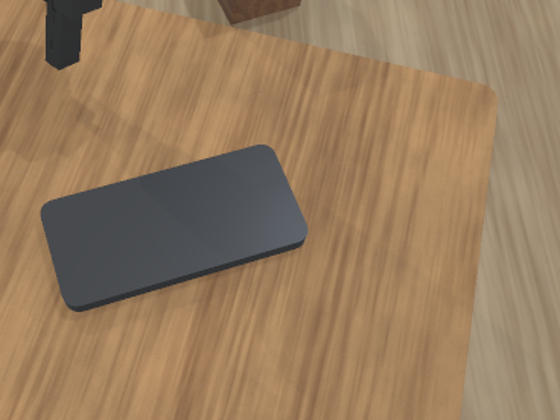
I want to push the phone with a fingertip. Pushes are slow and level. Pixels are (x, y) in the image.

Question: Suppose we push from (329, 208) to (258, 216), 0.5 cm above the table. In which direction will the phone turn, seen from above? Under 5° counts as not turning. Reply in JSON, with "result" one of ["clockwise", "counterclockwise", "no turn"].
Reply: {"result": "no turn"}
